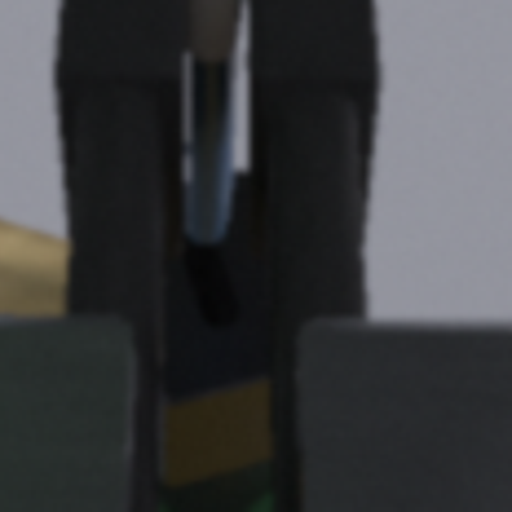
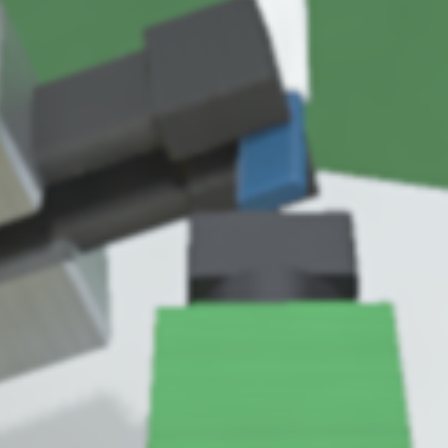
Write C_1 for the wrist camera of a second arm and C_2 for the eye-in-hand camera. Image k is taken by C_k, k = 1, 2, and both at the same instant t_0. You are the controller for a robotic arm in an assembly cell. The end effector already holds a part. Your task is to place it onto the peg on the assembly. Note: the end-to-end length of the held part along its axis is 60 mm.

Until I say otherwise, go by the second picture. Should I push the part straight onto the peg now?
Not yet. Roll the part 24.4 degrees counterclockwise, as seen from its tail end. Then guide it straight on.
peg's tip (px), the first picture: x=210, y=195
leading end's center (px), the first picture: x=209, y=277
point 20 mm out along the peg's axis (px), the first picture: x=206, y=355
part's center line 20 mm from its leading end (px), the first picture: x=206, y=421
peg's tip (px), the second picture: x=271, y=199
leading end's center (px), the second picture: x=270, y=253
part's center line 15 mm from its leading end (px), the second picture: x=274, y=344
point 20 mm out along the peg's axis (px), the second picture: x=271, y=315
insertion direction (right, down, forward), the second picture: [0.00, -0.60, 0.80]
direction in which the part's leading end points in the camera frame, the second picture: [-0.02, -0.59, 0.80]
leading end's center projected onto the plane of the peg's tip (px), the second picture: x=271, y=199
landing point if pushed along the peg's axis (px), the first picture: x=211, y=195
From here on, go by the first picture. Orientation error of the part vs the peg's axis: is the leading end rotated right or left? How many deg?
0.3 degrees left
